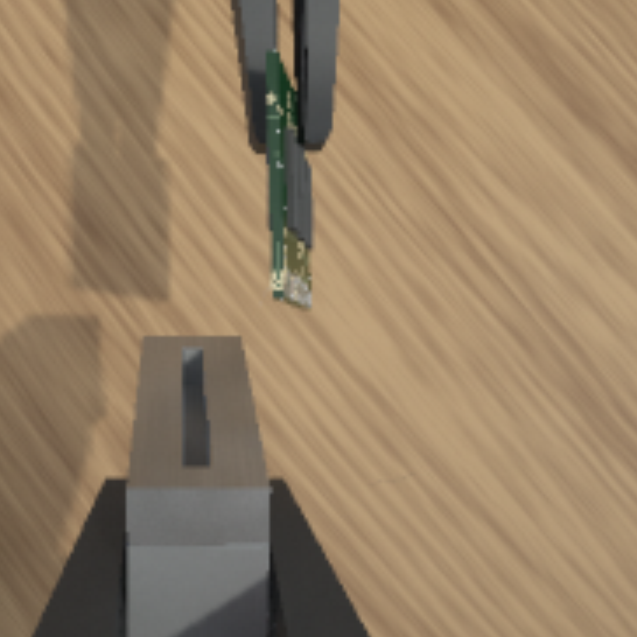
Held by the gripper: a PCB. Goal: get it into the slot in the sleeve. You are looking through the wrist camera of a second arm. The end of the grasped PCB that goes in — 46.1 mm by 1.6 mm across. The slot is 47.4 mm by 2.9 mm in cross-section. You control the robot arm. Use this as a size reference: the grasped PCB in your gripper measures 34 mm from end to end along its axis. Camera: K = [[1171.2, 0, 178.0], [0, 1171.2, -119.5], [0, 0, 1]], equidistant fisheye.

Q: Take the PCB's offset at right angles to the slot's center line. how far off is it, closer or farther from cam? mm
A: farther, 24 mm
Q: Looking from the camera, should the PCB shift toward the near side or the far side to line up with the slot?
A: Near side
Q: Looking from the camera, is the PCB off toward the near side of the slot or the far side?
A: Far side
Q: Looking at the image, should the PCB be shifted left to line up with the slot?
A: Yes
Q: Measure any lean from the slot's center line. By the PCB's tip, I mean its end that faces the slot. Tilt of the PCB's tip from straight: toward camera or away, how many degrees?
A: Toward, 17°
